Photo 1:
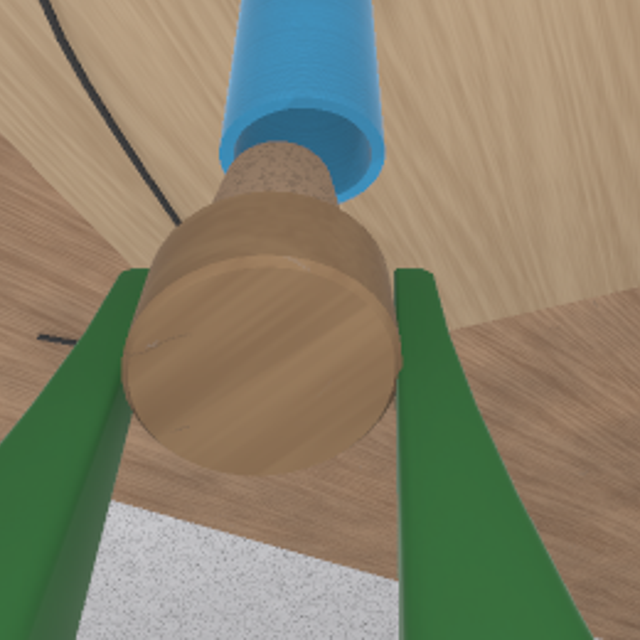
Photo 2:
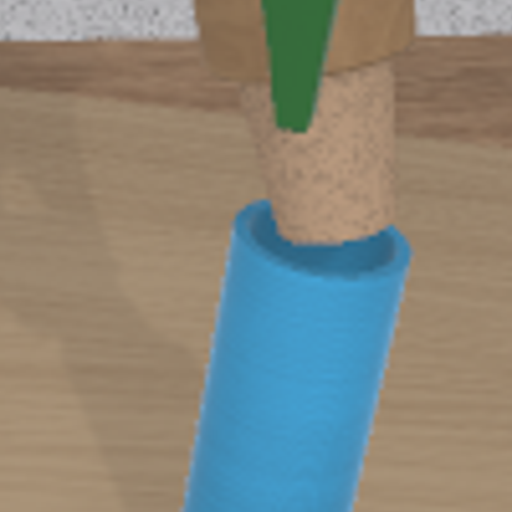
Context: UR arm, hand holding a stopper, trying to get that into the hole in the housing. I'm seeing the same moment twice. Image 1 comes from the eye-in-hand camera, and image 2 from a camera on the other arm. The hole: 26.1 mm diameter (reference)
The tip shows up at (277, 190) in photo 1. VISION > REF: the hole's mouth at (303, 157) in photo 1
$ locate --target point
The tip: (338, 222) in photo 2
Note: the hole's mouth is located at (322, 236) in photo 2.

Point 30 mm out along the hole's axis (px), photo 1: (299, 299)
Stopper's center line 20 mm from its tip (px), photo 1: (273, 254)
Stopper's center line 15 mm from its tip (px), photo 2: (324, 137)
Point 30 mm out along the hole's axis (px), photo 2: (355, 75)
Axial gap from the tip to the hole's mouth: 6 mm
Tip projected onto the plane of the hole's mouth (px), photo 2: (331, 251)
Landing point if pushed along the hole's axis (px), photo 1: (279, 167)

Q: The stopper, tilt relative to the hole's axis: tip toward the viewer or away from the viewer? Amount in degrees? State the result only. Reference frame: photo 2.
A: 4° toward

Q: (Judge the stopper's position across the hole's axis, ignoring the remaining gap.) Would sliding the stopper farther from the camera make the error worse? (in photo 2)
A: No

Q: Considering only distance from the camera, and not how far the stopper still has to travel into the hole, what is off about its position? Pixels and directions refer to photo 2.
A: It is too close to the camera

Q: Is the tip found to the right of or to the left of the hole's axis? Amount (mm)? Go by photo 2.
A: 2 mm right

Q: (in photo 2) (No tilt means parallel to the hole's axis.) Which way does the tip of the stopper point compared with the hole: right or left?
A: Right

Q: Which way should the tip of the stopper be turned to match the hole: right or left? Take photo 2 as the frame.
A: Left
